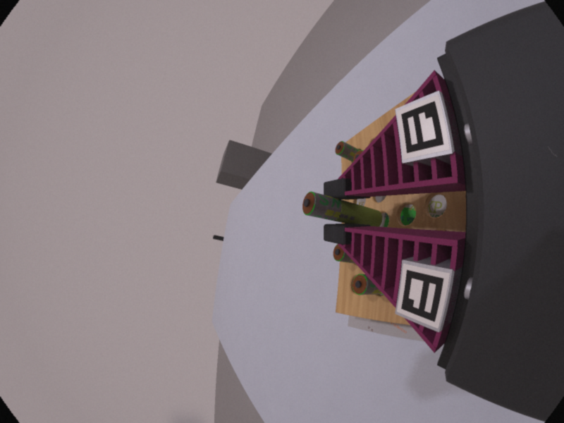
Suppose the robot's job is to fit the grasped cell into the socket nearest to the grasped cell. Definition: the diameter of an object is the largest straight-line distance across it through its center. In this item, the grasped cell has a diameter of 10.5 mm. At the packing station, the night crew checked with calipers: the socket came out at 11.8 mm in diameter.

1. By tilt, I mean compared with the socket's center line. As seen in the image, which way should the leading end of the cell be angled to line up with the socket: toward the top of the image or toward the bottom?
bottom
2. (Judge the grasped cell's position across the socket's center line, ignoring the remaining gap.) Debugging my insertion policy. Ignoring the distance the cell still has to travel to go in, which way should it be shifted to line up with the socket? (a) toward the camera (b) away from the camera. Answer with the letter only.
b
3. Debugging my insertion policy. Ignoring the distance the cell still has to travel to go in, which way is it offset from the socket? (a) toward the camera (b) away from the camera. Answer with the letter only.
a
